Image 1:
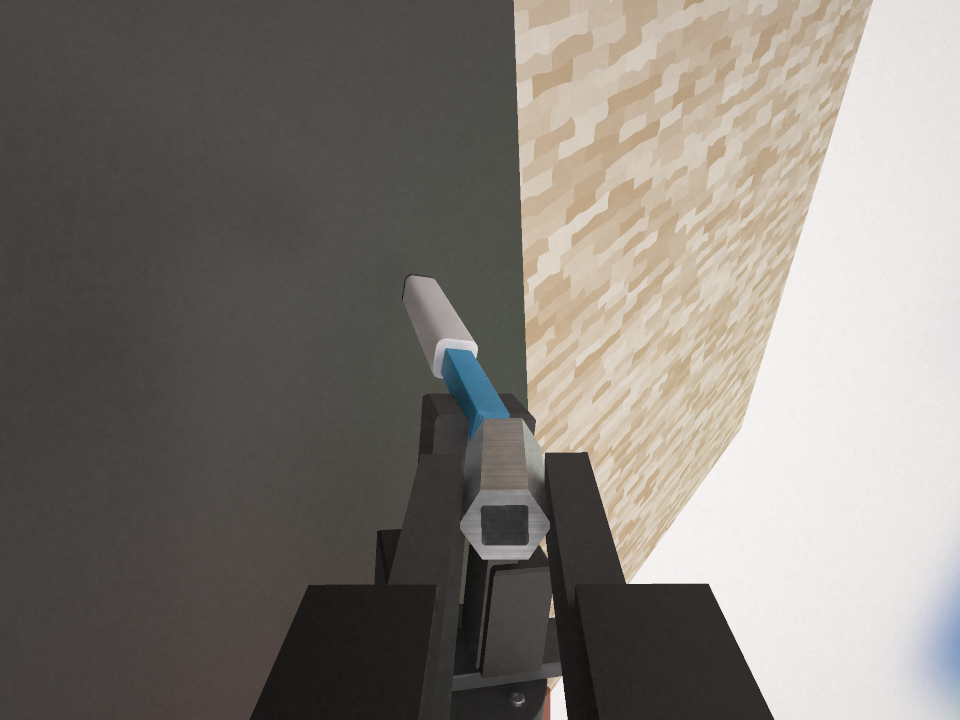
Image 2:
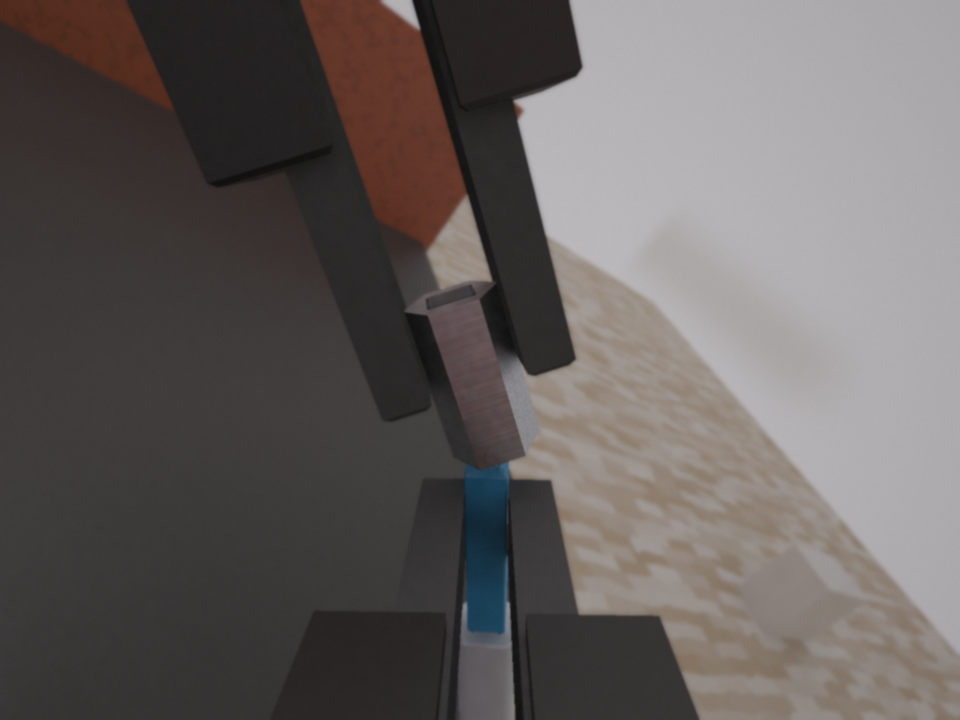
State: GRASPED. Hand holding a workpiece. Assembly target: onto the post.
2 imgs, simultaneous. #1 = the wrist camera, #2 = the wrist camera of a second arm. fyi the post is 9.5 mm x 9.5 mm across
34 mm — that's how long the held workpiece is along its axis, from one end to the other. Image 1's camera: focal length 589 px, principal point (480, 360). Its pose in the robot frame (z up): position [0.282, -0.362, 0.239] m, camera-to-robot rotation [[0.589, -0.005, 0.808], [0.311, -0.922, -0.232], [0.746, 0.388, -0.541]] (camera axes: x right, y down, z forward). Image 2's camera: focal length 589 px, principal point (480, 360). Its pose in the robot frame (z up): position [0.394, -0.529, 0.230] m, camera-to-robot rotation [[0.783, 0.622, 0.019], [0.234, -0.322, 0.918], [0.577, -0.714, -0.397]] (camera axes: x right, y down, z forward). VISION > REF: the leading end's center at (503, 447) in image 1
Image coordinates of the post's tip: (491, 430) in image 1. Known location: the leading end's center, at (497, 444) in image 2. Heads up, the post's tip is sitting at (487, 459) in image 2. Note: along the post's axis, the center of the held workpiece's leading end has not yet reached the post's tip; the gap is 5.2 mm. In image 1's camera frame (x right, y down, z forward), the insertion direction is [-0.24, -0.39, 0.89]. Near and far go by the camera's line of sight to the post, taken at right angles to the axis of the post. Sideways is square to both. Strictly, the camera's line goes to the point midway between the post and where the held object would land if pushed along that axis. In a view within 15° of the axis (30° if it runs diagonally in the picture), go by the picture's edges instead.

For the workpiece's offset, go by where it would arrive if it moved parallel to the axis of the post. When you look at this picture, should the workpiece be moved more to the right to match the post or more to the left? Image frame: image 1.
left
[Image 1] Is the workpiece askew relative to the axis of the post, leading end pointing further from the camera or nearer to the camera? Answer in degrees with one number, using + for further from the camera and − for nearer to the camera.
10
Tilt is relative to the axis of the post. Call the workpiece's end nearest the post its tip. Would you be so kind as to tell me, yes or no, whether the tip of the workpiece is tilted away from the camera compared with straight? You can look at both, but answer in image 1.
Yes
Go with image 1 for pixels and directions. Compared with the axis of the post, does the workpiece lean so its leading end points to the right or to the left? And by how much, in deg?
right, 12 degrees
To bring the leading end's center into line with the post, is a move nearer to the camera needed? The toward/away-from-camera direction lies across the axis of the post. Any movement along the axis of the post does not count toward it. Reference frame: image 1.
yes
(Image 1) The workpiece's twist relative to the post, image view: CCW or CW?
CCW
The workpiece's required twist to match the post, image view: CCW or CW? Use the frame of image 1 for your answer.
CW
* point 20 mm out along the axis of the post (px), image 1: (512, 471)
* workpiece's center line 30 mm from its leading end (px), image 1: (504, 513)
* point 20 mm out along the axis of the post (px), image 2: (486, 379)
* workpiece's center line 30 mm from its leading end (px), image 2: (456, 317)
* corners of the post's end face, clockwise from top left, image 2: (471, 449), (505, 451), (503, 470), (467, 468)
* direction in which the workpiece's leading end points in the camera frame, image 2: [0.28, 0.89, 0.35]
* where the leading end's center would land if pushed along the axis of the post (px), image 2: (496, 465)
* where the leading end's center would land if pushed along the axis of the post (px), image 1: (498, 437)
